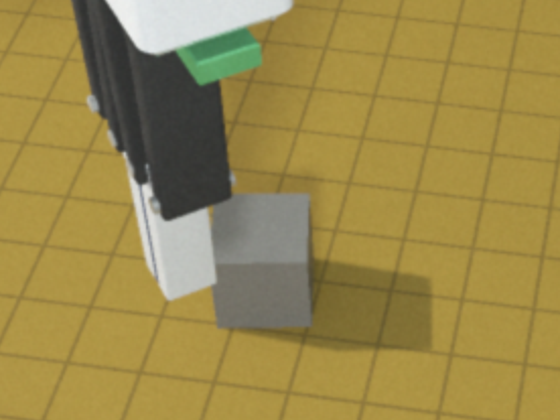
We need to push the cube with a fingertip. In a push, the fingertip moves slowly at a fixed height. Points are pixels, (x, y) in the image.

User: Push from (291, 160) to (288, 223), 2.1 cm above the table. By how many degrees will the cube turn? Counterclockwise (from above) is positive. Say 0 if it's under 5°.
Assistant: -21
